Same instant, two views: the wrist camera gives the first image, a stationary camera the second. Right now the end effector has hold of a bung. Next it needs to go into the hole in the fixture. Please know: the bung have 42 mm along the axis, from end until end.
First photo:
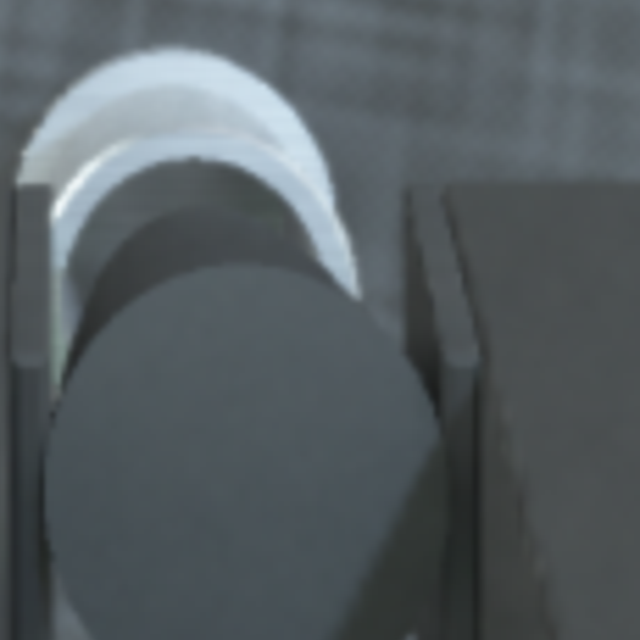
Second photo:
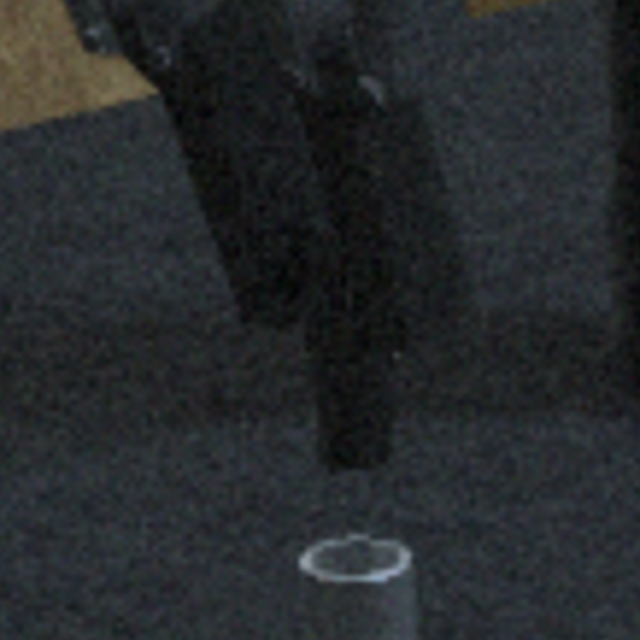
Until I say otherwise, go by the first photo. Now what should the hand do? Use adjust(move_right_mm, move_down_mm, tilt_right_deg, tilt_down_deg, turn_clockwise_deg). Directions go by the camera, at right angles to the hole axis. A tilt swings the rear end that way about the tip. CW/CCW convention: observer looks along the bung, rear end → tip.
adjust(0.0, 0.0, 0, 0, 0)
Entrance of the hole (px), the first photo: (194, 303)
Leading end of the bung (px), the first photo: (206, 345)
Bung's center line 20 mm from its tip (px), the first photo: (223, 404)
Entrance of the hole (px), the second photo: (356, 558)
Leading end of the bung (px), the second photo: (353, 457)
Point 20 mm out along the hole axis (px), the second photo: (353, 444)
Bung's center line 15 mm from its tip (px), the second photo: (351, 371)
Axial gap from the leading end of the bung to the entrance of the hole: 17.8 mm
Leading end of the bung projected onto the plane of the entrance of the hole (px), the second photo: (356, 558)
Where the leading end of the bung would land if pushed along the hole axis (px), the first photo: (194, 304)
